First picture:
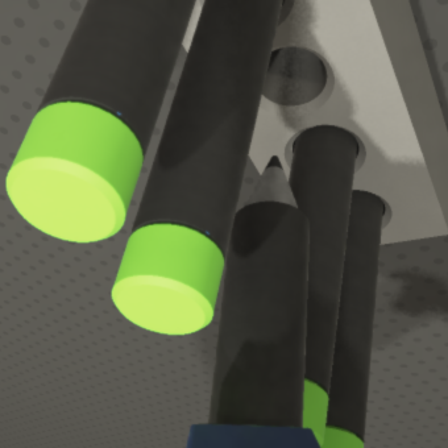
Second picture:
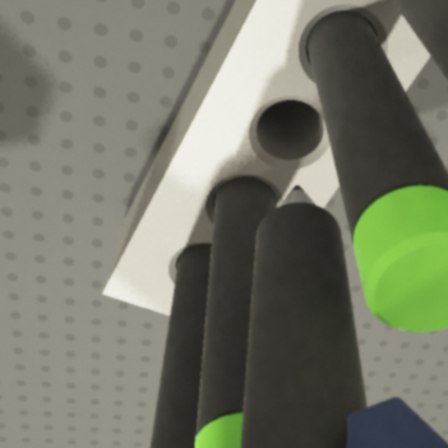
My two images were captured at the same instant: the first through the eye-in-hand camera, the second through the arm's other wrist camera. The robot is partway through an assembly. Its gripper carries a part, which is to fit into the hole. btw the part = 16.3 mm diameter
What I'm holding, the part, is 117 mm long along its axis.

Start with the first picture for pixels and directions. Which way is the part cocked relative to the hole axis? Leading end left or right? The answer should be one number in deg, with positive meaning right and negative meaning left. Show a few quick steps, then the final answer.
Leading end at (274, 158)
50 mm back along its center line: (260, 354)
If it were straight, that would be at (236, 351)
The difference has a component of 23.3 px right
At about 5.44 px/mm, that's 23.3 / 5.44 = 4.3 mm
Its tail end leans asin(4.3 / 50) = 5° that way, so its leading end points left
Final answer: -5
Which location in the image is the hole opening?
(289, 82)
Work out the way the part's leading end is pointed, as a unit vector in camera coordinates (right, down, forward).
[0.16, -0.85, 0.50]
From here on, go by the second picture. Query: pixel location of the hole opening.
(290, 134)
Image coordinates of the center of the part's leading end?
(297, 188)
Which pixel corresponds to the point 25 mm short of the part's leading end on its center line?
(299, 255)
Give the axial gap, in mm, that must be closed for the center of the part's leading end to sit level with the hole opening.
25.1 mm
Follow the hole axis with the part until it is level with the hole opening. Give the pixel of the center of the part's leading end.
(290, 134)
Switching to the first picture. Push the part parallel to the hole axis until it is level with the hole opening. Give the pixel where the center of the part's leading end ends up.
(289, 82)
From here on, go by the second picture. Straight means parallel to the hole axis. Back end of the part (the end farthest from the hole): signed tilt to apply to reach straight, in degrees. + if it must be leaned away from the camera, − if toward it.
4°
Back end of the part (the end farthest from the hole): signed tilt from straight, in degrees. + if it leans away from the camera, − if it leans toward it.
-4°
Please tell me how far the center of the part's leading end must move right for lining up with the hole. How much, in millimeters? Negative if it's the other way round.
0.0
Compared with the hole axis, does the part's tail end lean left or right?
left
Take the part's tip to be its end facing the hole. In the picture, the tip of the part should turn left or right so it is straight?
left
